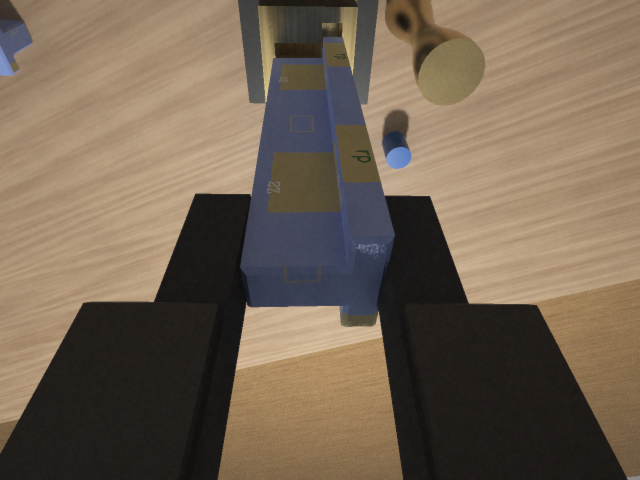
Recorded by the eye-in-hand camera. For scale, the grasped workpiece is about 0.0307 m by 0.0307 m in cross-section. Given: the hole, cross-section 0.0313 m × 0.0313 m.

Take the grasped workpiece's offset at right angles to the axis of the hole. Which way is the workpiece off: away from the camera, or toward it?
away

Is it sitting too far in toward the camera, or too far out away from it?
Too far out away from it

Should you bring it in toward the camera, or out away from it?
In toward the camera
